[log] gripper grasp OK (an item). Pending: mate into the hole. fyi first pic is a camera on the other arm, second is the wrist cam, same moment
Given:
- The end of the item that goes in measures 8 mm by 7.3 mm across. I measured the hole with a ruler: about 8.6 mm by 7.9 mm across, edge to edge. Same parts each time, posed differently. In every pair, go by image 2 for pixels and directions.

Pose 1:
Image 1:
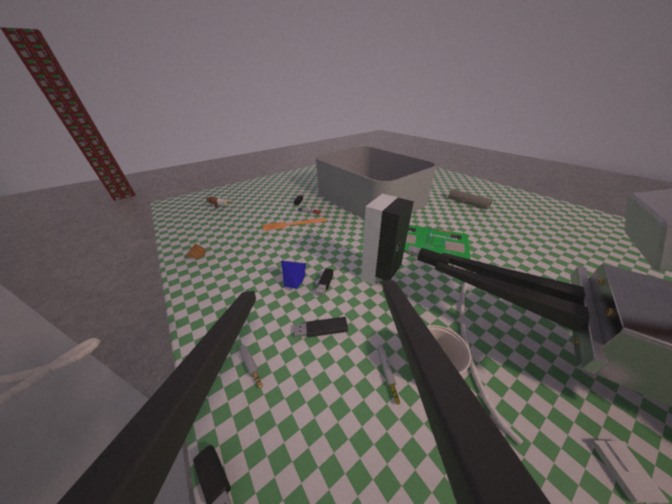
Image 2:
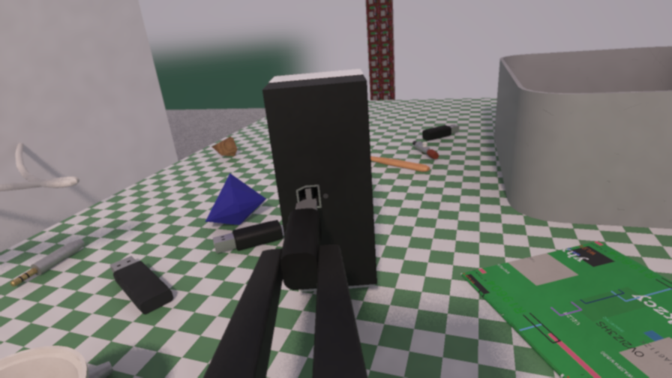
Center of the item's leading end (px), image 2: (307, 209)
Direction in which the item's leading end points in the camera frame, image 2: [-0.01, -0.39, 0.92]

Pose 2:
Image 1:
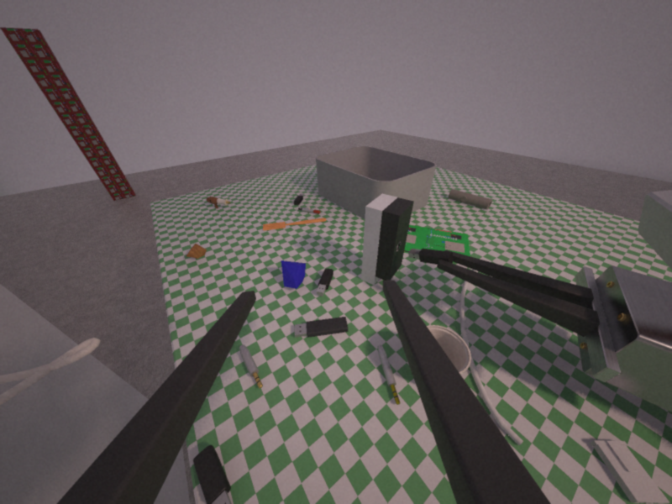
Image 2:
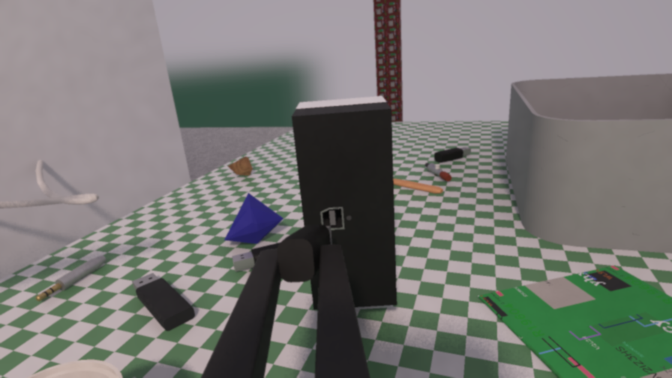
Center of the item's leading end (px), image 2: (321, 237)
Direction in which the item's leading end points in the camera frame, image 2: [0.16, -0.05, 0.99]

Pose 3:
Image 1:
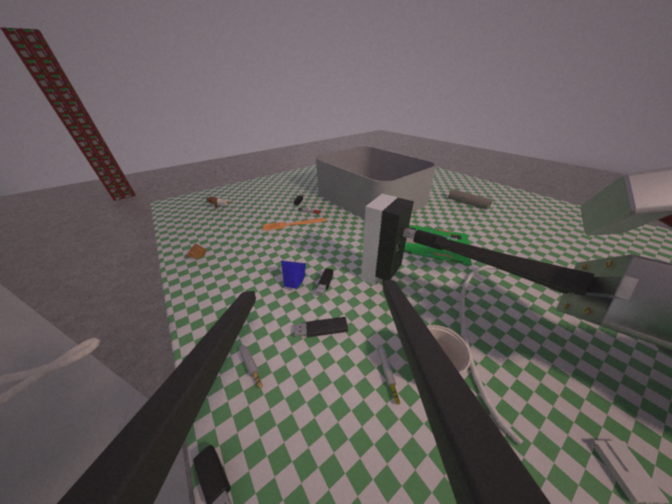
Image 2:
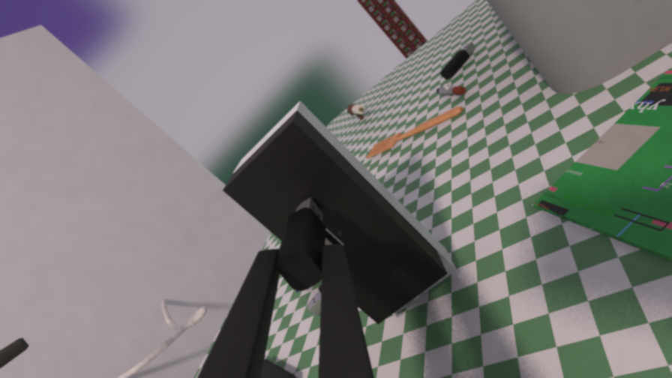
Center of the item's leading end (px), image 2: (308, 210)
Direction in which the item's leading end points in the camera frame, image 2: [0.01, -0.38, 0.93]

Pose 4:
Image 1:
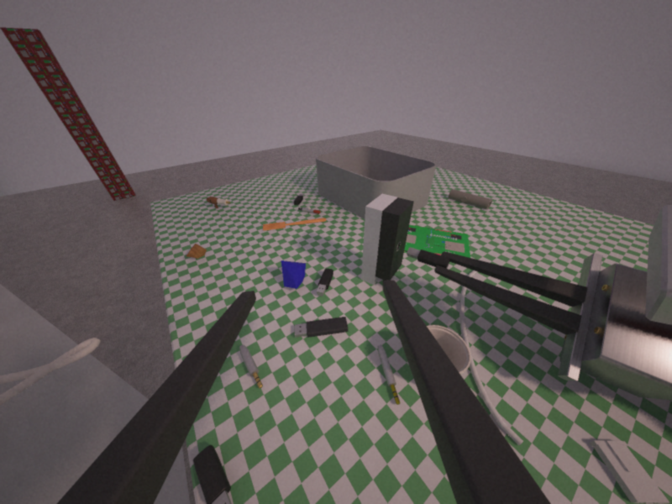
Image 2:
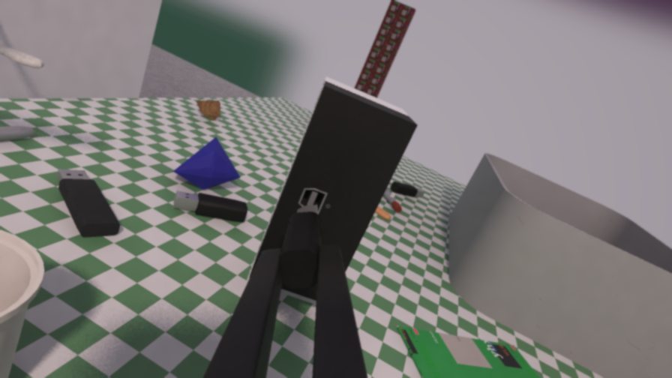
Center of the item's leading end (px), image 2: (308, 215)
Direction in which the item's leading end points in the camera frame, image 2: [0.01, -0.31, 0.95]

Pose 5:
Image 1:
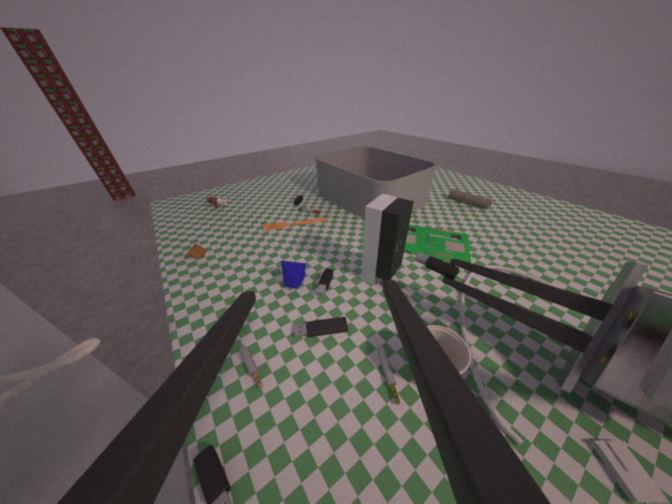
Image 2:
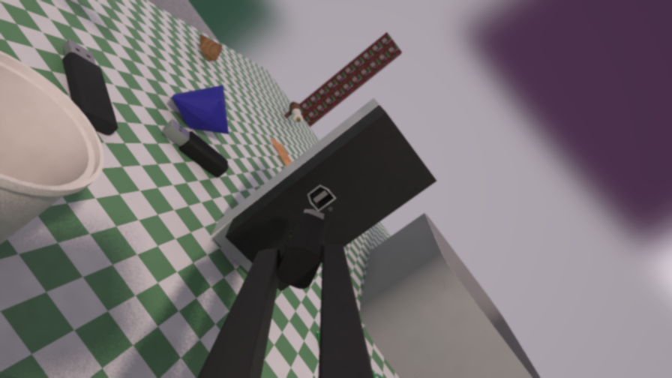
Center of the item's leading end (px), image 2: (310, 219)
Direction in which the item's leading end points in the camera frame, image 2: [0.03, -0.27, 0.96]
